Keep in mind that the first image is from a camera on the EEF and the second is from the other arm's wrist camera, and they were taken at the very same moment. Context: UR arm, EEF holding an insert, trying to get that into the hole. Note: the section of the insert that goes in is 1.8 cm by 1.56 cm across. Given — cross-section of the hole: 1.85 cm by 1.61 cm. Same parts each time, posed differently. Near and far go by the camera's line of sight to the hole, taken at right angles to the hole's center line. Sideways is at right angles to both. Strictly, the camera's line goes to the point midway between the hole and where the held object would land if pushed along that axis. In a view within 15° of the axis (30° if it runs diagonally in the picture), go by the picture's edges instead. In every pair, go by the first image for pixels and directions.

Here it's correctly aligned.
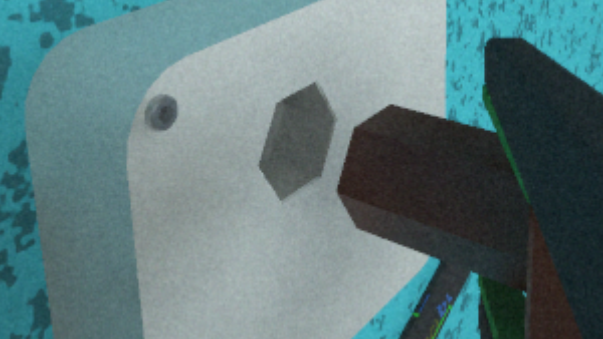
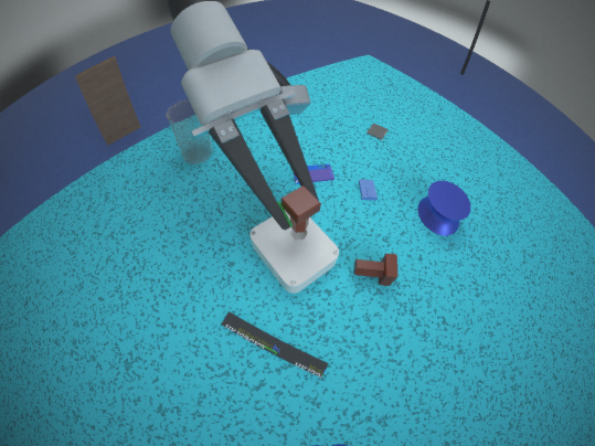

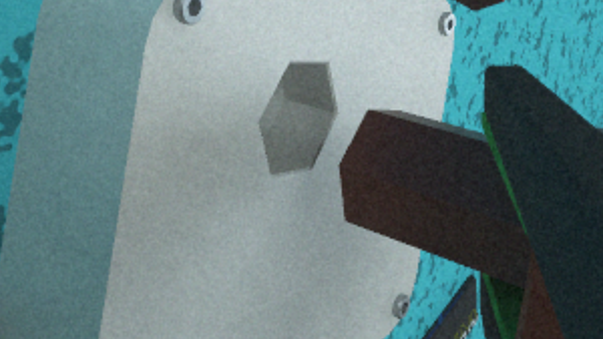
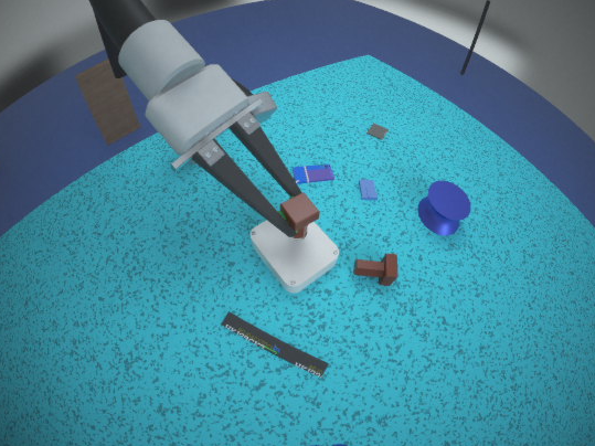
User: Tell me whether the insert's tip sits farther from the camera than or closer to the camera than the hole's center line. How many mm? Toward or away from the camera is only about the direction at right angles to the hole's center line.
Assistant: farther, 4 mm

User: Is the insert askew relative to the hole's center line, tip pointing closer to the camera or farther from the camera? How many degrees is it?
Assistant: closer, 1°

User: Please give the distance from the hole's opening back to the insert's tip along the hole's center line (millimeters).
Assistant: 11 mm

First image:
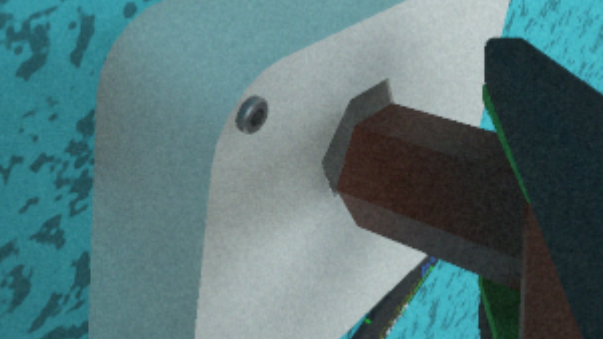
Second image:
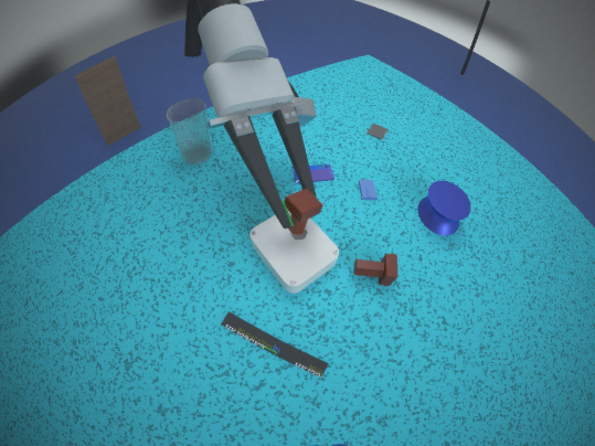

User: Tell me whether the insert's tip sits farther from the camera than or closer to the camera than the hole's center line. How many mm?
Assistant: closer, 2 mm

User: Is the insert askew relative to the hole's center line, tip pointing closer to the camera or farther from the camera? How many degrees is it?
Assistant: farther, 8°

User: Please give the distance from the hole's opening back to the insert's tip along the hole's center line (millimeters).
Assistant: 4 mm

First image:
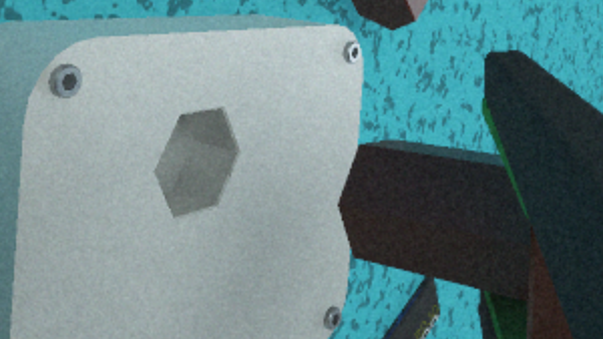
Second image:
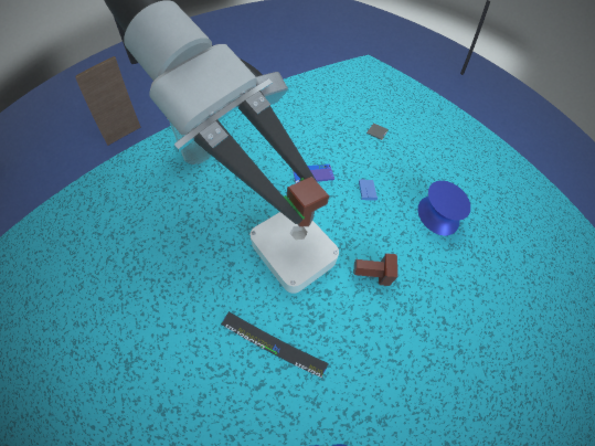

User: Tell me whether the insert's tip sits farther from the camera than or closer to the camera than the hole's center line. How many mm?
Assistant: farther, 5 mm

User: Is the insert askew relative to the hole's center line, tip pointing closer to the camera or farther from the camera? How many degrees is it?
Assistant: farther, 1°

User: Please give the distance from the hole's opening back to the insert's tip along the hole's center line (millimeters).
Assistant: 29 mm

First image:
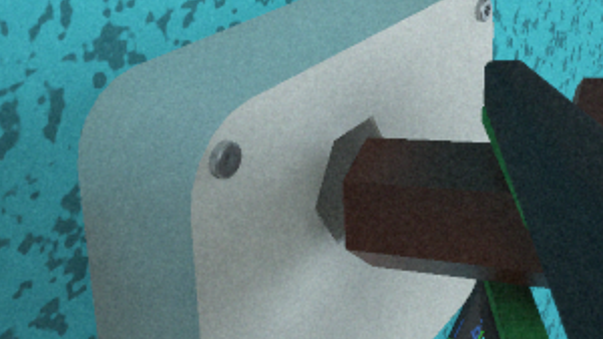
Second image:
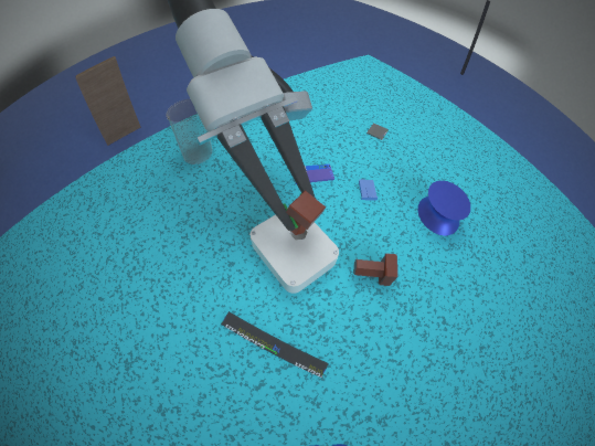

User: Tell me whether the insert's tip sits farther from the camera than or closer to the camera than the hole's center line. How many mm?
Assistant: closer, 3 mm

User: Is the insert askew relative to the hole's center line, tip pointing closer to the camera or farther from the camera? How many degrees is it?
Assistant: closer, 3°

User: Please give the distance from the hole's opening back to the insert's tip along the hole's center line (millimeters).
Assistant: 5 mm
